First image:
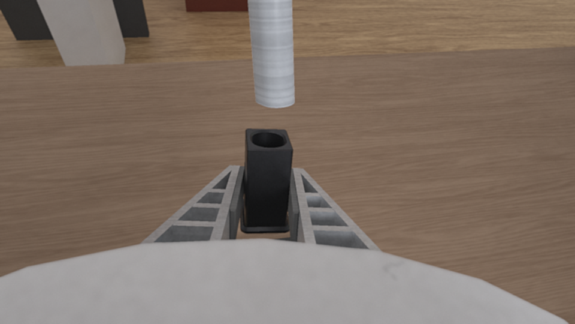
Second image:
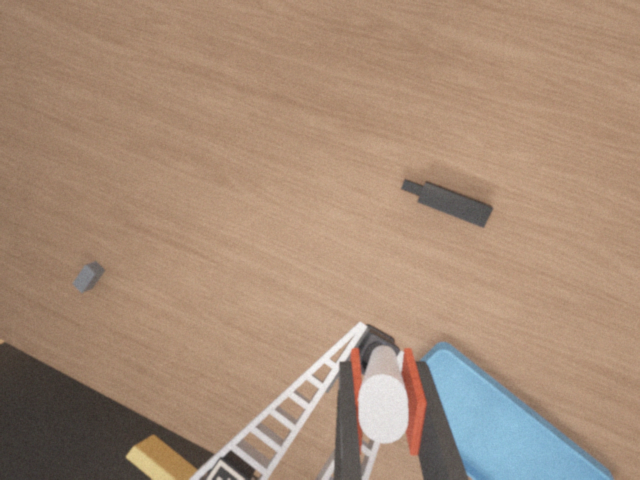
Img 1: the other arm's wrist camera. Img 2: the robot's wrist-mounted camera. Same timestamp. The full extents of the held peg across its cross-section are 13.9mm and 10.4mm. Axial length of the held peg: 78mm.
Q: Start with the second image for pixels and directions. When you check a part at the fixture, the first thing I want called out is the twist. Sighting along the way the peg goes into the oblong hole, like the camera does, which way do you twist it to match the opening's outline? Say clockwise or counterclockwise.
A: clockwise
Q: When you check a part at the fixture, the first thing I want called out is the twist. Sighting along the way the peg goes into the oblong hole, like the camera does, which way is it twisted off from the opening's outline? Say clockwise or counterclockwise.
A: counterclockwise
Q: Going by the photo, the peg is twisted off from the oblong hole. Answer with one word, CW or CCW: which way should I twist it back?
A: CW
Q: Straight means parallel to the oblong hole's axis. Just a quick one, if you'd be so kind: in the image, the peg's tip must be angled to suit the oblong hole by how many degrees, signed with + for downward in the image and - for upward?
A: -3°
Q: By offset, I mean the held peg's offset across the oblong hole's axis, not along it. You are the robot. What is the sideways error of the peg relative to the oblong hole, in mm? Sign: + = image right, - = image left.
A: +2.0 mm
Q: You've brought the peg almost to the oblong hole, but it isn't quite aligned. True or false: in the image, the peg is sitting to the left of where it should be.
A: False
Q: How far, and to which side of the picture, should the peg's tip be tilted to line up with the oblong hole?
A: 6° to the left
